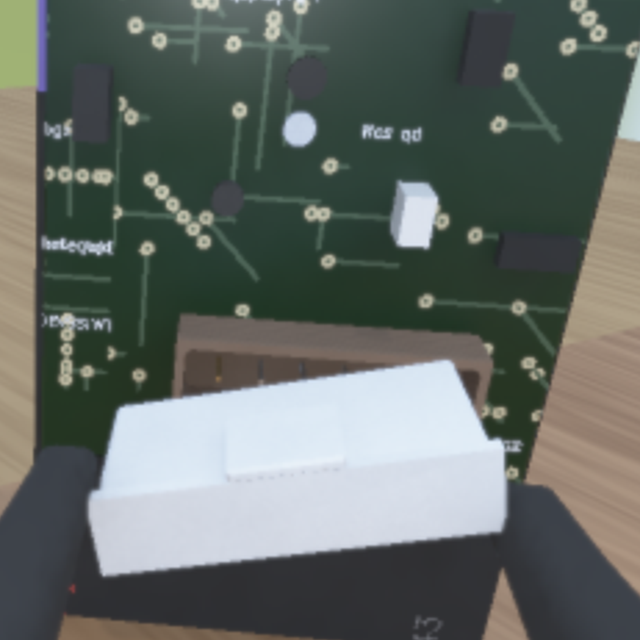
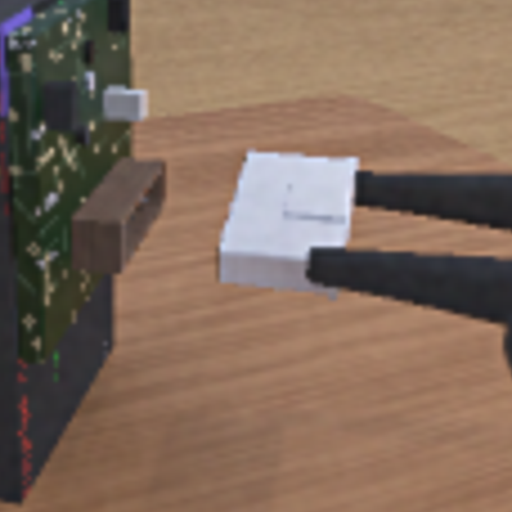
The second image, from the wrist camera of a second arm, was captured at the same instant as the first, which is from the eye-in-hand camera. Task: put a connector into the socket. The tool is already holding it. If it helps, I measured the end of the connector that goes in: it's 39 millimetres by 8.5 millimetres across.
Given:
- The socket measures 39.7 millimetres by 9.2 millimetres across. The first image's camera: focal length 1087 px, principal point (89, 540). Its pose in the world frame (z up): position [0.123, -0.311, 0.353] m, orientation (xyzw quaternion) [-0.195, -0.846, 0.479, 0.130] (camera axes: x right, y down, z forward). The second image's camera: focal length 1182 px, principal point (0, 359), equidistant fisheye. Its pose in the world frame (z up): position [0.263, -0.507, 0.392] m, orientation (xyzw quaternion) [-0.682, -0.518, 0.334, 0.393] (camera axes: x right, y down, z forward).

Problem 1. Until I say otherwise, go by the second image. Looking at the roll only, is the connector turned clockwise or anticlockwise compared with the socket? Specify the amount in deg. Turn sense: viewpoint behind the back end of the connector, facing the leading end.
Anticlockwise, 14°
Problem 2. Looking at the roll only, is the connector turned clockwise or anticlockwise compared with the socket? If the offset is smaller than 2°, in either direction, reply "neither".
Anticlockwise
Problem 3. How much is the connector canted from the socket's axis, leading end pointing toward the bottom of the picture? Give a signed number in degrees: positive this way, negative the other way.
0
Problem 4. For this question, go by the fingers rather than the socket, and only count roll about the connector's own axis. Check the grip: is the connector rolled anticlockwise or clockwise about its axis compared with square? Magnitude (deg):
Anticlockwise, 14°
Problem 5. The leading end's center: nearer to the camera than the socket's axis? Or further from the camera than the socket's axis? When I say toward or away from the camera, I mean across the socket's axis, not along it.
Nearer
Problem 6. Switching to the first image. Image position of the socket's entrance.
(327, 391)
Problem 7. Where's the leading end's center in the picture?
(283, 416)
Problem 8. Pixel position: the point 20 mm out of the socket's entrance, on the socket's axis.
(338, 454)
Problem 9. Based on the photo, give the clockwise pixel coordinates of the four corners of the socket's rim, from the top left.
(185, 348), (482, 370), (467, 433), (180, 411)
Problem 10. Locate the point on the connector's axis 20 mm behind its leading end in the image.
(290, 494)
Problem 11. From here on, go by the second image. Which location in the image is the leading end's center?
(234, 213)
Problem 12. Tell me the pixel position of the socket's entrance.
(144, 214)
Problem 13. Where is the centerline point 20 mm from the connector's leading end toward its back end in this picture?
(326, 222)
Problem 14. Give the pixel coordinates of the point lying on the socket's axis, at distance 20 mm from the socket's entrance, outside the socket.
(232, 222)
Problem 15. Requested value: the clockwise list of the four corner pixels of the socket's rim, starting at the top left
(164, 167), (163, 203), (122, 267), (122, 226)
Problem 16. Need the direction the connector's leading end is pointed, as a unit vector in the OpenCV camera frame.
[-0.94, -0.12, 0.32]
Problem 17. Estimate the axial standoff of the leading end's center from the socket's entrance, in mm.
21.4 mm
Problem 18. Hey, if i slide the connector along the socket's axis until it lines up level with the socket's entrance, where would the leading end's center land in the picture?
(137, 204)
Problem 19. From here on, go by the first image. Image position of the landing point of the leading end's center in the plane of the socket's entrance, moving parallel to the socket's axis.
(278, 352)
